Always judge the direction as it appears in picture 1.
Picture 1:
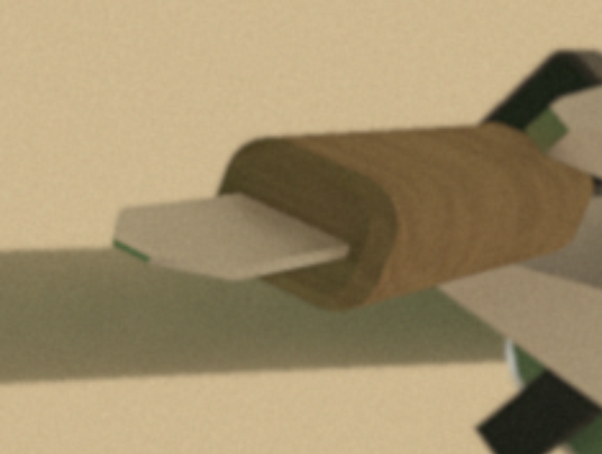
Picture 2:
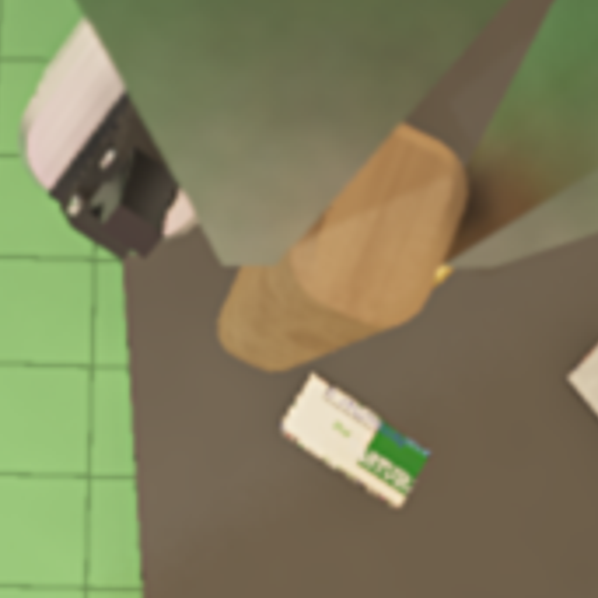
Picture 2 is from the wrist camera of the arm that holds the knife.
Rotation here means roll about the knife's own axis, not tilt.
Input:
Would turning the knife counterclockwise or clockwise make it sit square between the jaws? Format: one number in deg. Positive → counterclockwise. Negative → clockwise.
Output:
-26
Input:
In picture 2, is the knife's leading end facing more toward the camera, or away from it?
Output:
away
